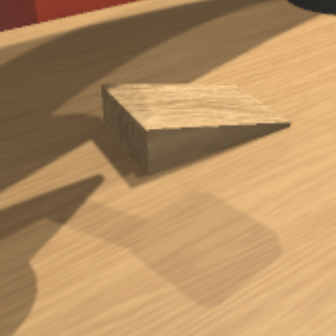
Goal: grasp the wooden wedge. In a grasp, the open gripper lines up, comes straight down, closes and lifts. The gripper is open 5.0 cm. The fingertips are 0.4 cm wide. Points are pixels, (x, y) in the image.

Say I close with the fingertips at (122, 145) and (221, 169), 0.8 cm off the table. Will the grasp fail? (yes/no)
yes
